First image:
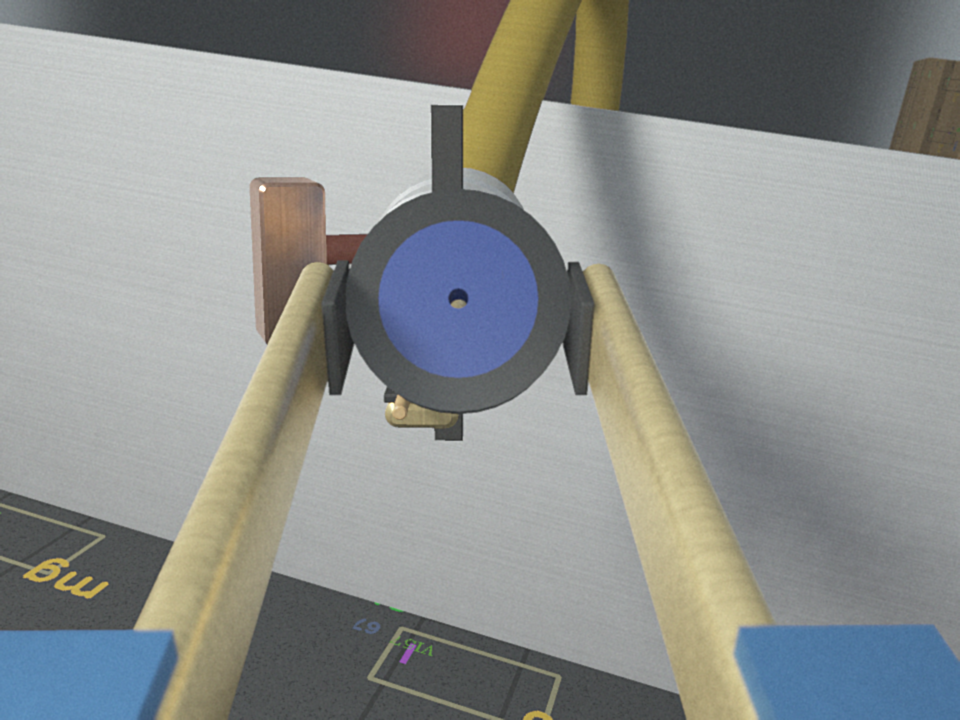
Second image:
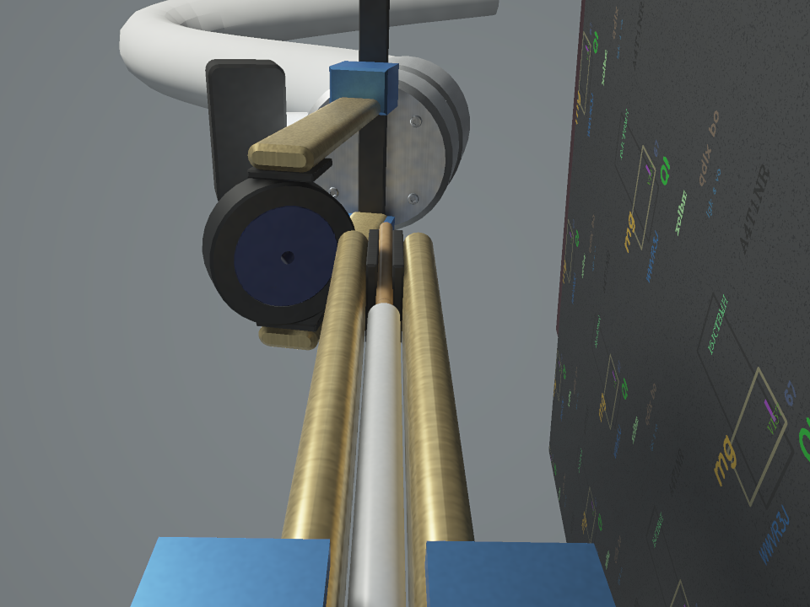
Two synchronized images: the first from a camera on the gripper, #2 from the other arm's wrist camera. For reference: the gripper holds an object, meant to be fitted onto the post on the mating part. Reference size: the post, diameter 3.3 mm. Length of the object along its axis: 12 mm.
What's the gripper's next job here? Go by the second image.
Tilt the object's back end 23 degrees right and 7 degrees toward the camera, pivoting on its leading end. Shift the object 23.4 mm right and 18.6 mm toward the camera. Then slide it straight on.
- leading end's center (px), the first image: (459, 309)
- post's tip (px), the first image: (399, 413)
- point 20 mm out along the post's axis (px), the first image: (388, 449)
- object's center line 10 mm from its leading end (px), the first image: (458, 300)
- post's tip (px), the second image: (386, 227)
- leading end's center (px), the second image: (287, 257)
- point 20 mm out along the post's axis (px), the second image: (386, 202)
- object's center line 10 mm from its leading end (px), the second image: (277, 245)
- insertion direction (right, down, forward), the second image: [0.02, 0.44, -0.90]
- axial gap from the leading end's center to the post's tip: 11.6 mm
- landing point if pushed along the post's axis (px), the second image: (281, 275)
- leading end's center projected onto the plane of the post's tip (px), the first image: (461, 296)
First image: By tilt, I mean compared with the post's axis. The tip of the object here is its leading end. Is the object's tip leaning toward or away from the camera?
It's leaning away from the camera.
